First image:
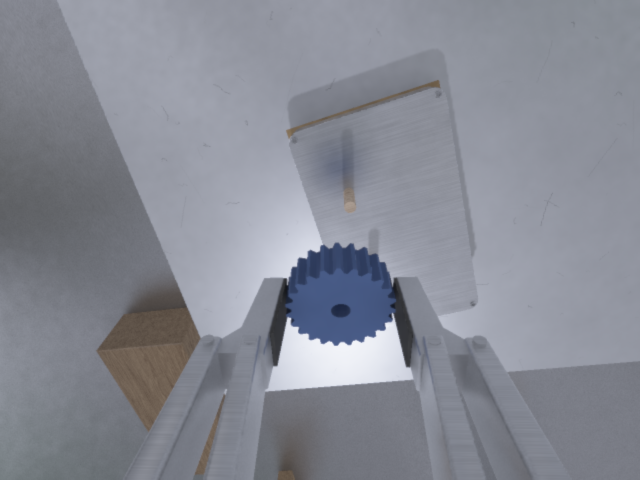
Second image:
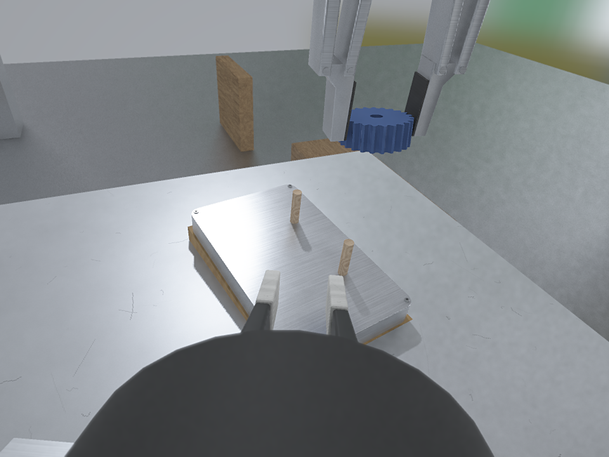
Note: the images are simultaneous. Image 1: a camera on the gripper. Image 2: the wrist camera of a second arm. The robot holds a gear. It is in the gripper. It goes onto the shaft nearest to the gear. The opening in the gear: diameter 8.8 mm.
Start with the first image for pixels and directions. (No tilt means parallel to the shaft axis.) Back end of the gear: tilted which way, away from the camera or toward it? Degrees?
Away from the camera, 11°
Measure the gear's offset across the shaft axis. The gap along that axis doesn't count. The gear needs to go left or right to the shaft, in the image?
Right
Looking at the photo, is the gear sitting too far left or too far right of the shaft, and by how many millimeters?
Too far left, 9 mm
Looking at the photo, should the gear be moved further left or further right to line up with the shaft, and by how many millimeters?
Further right, 9 mm
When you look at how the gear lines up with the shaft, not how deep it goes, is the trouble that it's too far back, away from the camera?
Yes
